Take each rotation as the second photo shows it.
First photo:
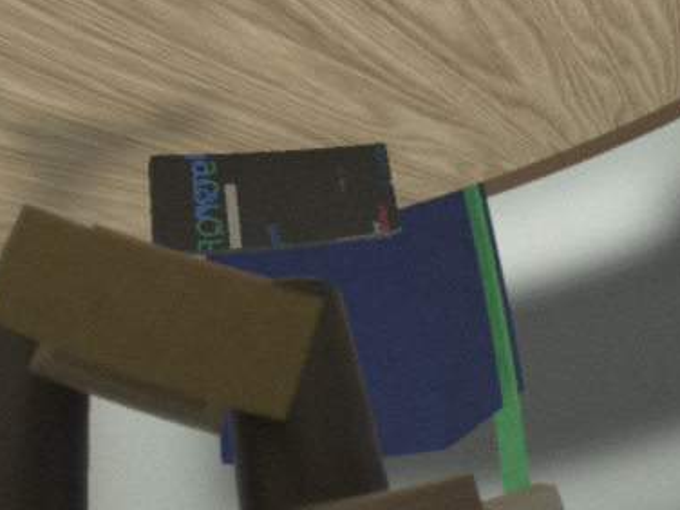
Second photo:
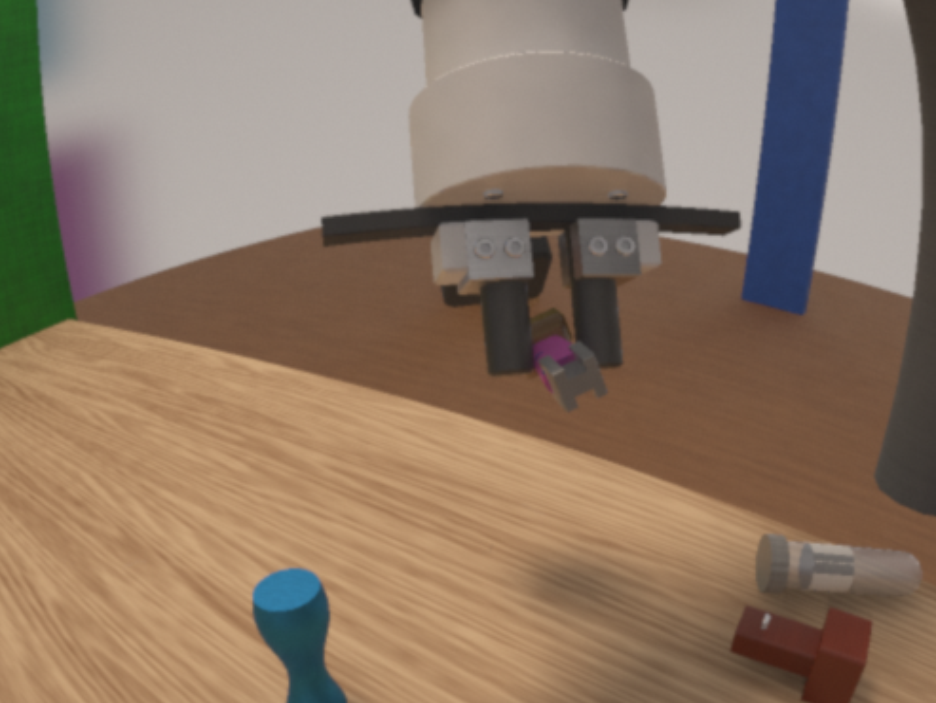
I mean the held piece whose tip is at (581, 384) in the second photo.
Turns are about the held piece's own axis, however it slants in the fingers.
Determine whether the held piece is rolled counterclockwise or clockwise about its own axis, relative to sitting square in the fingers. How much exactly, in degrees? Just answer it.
23° counterclockwise
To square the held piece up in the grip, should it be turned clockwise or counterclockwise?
Clockwise
